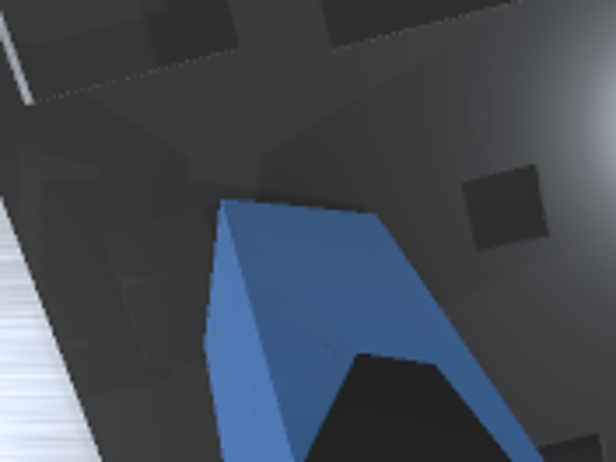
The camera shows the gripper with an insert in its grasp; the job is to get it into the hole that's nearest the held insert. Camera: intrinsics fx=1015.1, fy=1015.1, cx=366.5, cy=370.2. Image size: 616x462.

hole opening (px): (198, 288)
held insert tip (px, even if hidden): (288, 277)
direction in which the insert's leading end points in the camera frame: [-0.21, -0.45, 0.87]
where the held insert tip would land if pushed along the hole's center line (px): (289, 270)

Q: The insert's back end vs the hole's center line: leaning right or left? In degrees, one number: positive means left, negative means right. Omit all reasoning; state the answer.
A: -11

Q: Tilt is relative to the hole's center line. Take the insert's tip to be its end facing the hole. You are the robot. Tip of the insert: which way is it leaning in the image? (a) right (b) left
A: b

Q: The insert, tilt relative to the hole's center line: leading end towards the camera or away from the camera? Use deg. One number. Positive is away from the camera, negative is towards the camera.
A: -4

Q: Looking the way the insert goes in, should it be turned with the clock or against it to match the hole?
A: Against it

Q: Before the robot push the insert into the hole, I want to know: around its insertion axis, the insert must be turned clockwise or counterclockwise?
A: Counterclockwise

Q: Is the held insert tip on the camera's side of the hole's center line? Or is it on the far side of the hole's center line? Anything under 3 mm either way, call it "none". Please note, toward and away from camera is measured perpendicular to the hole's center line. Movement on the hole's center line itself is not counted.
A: camera's side
